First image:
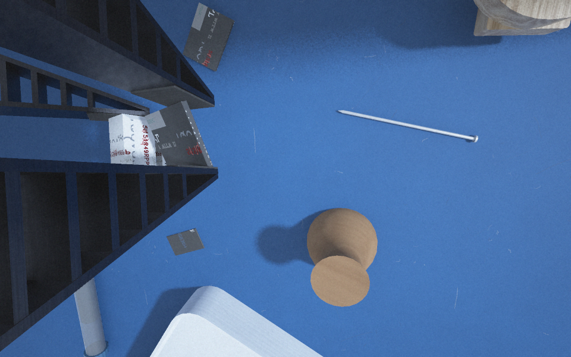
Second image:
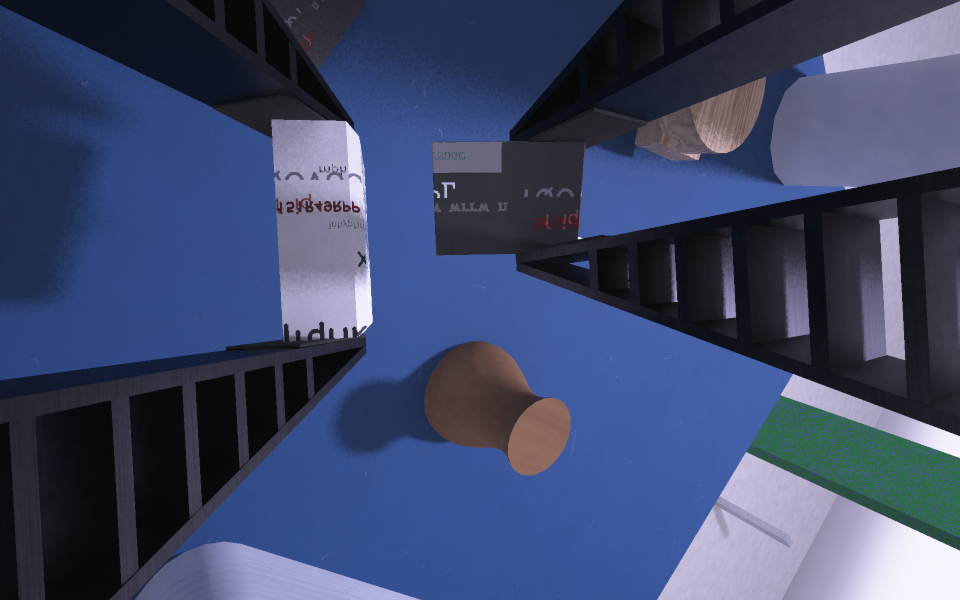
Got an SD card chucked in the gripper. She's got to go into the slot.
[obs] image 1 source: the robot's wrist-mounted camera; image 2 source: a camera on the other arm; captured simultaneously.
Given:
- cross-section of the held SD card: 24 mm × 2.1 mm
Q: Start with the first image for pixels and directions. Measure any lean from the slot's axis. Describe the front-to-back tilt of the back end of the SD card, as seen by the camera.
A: Leaning toward the camera
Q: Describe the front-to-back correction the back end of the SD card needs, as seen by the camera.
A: Leaning away from the camera
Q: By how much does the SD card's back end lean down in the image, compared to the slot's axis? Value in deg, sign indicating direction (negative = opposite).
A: 0
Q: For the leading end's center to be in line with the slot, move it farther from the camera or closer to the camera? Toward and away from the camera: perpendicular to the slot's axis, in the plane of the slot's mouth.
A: Farther
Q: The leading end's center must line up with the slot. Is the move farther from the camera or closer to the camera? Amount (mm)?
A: Farther, 7 mm
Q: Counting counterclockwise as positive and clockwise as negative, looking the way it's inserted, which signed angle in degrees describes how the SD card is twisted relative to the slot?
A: 23°
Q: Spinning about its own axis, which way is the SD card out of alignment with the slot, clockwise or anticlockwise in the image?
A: It's out anticlockwise.
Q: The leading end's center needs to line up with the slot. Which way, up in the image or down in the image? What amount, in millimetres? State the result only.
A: Down, 10 mm
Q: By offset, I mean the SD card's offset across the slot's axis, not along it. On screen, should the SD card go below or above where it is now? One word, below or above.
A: below
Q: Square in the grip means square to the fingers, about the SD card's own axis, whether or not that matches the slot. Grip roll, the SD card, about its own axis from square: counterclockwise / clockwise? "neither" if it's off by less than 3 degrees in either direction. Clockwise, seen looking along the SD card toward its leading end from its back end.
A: Counterclockwise
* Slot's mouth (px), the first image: (159, 165)
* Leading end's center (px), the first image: (159, 143)
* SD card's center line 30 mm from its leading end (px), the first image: (195, 135)
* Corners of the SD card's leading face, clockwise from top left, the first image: (144, 116), (149, 114), (173, 168), (169, 170)
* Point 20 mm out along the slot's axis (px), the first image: (184, 163)
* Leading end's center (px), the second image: (434, 200)
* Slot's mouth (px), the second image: (367, 246)
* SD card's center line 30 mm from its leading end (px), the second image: (571, 198)
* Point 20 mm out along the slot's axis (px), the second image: (454, 244)
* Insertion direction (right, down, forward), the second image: [-0.98, 0.05, -0.19]
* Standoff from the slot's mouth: 15 mm
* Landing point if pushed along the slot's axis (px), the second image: (363, 201)
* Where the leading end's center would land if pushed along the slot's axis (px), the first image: (141, 146)
